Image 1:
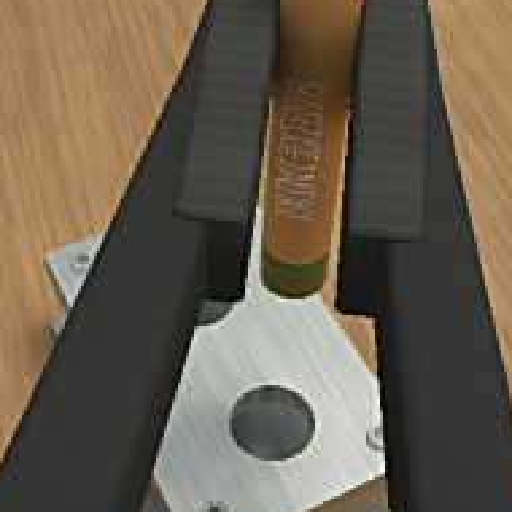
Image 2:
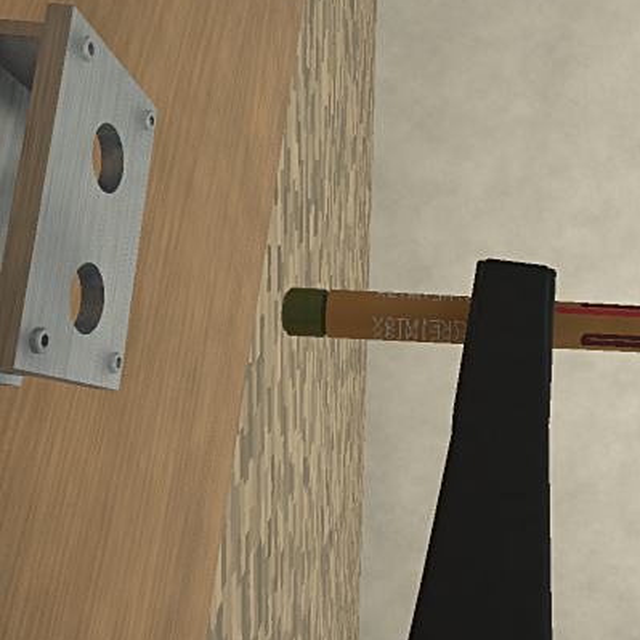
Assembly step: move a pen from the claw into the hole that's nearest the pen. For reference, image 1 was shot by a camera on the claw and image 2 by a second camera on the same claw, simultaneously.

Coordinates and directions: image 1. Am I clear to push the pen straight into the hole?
Yes. It's lined up and straight, so guide it straight in.
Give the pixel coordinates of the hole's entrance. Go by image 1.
[272, 422]
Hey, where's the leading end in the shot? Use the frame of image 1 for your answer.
[292, 276]
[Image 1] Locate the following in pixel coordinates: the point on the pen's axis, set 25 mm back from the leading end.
[304, 158]
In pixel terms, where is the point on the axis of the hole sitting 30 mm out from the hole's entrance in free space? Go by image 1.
[283, 311]
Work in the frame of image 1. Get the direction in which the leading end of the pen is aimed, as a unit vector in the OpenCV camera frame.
[-0.08, 0.77, 0.64]
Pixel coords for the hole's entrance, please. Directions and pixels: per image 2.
[87, 298]
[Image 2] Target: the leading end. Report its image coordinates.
[286, 311]
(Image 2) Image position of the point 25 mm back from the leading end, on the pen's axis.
[409, 317]
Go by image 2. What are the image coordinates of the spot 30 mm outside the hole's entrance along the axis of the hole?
[242, 306]
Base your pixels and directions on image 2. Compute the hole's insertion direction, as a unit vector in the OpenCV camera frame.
[-0.99, -0.05, -0.09]
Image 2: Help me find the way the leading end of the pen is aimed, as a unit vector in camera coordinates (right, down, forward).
[-0.99, -0.05, -0.09]
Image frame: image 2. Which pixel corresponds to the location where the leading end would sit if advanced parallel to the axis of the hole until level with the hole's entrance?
[89, 301]
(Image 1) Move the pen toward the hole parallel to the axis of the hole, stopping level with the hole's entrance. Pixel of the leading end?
[277, 422]
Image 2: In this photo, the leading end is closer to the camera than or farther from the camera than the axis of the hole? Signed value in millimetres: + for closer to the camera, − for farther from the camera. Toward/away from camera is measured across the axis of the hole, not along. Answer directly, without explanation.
-0.6
